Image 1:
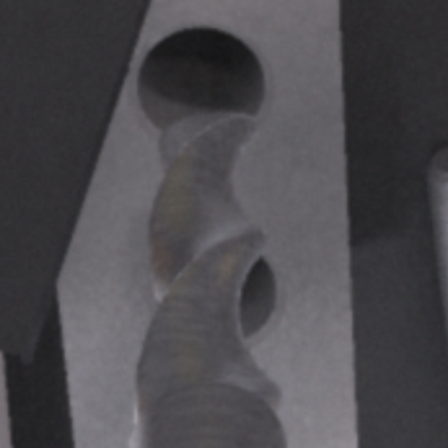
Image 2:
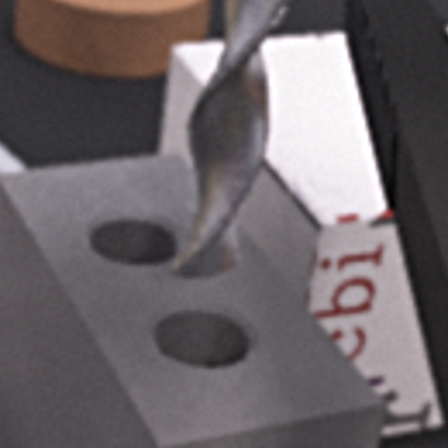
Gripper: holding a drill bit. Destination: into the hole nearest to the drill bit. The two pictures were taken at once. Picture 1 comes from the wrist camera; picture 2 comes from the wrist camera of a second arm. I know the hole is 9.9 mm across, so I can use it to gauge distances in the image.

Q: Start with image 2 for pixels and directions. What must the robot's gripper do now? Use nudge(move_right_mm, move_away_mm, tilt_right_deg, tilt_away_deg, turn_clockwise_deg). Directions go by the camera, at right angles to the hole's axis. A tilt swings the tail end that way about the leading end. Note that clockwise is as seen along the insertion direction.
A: nudge(0.7, 0.2, -2, 4, 0)
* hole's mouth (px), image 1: (201, 90)
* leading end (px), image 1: (209, 135)
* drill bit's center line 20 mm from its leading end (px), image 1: (209, 252)
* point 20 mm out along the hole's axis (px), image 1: (198, 211)
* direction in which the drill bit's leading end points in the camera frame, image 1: [0.00, -0.30, 0.95]
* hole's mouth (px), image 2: (202, 333)
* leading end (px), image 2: (205, 265)
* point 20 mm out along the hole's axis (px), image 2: (226, 158)
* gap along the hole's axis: 8.1 mm
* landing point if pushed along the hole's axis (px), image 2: (195, 333)
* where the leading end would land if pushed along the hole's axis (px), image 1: (210, 91)
